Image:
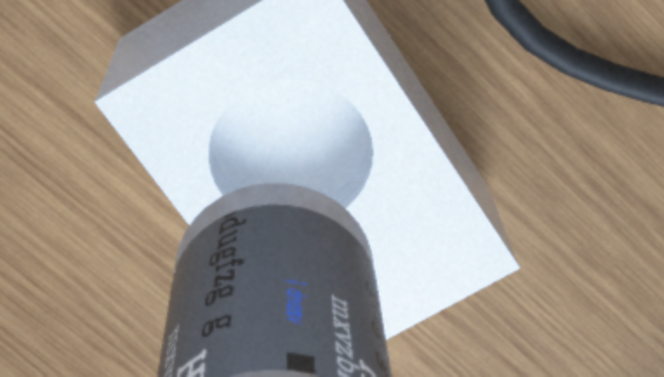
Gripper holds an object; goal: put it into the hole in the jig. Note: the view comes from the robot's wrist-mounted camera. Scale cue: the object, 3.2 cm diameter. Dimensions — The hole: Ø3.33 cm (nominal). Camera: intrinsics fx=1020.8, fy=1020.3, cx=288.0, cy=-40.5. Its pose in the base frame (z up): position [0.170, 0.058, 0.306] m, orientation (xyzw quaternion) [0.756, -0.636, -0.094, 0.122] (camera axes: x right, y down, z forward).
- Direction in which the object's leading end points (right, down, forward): [-0.01, -0.30, 0.95]
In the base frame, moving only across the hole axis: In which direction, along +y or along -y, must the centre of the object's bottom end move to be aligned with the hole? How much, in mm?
-y, 4 mm
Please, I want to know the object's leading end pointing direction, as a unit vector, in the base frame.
[0.00, 0.00, -1.00]
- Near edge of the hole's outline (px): [289, 79]
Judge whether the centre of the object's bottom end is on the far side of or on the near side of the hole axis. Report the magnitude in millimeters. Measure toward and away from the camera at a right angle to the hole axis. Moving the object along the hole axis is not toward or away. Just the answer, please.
Near side, 2 mm
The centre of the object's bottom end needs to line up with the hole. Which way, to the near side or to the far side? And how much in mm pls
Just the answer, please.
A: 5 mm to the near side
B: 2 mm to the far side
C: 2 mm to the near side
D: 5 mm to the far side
B
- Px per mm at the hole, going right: 5.0
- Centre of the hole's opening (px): [290, 155]
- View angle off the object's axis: 34°
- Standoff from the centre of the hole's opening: 40 mm
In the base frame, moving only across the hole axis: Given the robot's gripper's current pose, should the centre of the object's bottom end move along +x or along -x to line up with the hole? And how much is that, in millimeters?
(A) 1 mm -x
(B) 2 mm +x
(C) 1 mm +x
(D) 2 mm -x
D
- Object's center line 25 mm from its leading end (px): [274, 368]
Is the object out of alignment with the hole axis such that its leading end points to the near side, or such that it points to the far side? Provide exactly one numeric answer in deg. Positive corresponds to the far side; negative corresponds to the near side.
0
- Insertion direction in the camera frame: [-0.01, -0.30, 0.95]
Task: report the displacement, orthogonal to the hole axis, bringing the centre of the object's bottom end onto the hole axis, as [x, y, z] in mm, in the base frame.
[-1.6, -3.6, 0.0]
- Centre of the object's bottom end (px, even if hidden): [274, 263]
